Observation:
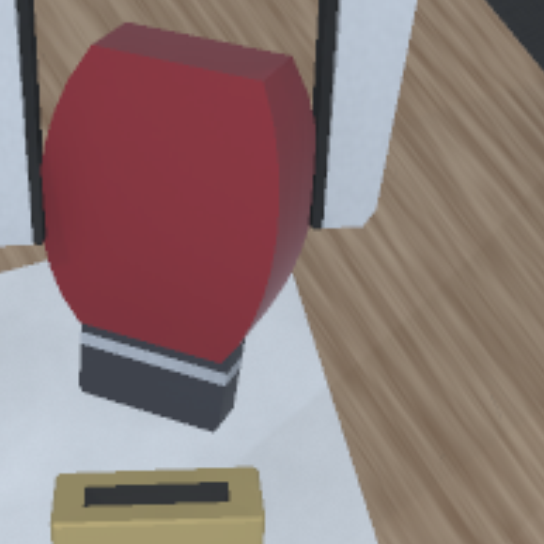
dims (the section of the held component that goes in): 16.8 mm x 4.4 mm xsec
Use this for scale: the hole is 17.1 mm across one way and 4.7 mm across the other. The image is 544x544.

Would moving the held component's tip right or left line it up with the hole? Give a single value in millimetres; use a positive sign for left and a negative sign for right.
0

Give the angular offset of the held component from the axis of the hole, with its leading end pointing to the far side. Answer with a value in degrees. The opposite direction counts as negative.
+6

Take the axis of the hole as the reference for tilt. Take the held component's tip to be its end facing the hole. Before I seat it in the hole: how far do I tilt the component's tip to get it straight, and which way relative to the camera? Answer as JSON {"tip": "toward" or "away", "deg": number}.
{"tip": "toward", "deg": 6}

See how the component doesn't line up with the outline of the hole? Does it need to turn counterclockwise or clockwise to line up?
counterclockwise

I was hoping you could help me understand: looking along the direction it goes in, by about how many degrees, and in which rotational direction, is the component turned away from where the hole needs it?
24° clockwise

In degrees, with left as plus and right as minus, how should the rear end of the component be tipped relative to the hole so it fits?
+6°

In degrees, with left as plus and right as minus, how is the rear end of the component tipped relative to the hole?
-6°

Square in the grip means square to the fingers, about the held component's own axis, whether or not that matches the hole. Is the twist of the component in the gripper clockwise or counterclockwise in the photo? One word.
clockwise

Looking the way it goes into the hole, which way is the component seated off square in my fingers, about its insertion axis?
Clockwise

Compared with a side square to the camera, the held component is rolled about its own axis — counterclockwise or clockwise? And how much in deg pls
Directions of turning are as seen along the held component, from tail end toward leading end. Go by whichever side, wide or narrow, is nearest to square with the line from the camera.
Clockwise, 21 degrees
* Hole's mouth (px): (156, 494)
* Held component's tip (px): (155, 402)
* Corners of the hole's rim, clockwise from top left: (85, 486), (228, 481), (230, 502), (83, 506)
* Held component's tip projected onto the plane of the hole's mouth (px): (155, 493)
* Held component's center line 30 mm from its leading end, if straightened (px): (151, 86)
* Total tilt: 9 degrees
